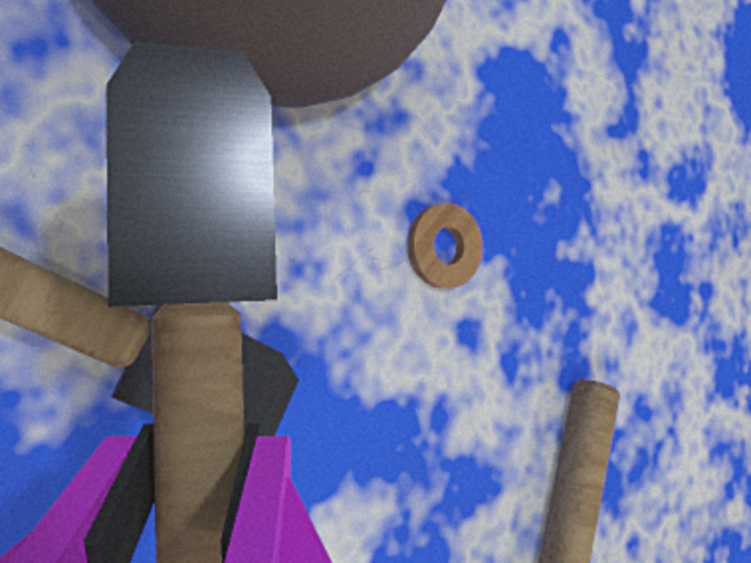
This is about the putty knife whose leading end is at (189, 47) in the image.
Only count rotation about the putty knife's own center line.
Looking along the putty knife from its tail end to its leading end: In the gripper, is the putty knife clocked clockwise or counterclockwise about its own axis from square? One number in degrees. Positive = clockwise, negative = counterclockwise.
19
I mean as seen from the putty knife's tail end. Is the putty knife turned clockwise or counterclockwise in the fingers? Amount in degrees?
Clockwise, 19°
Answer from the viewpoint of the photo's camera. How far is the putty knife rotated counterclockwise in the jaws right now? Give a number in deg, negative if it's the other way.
-19
